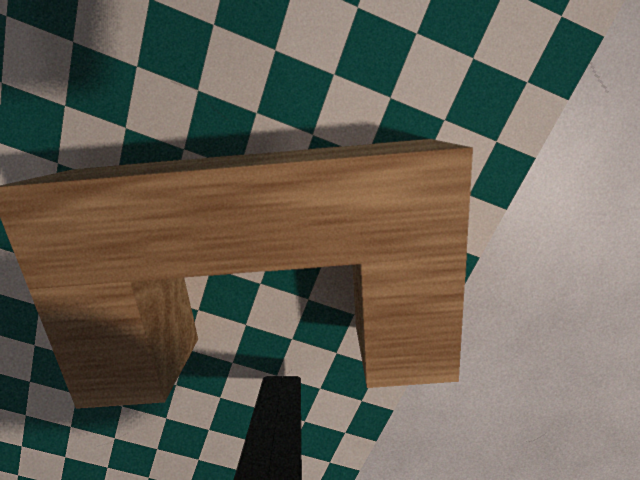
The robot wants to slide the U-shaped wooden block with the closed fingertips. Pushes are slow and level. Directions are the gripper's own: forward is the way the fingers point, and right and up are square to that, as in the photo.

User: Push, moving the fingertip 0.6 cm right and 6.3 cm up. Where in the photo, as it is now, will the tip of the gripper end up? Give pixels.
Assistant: [300, 183]

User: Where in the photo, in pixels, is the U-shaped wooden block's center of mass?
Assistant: [255, 251]

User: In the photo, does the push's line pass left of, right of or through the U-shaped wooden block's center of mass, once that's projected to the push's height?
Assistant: Right of it

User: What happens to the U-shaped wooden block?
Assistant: It slides, and turns counterclockwise by about 5° (seen from above).
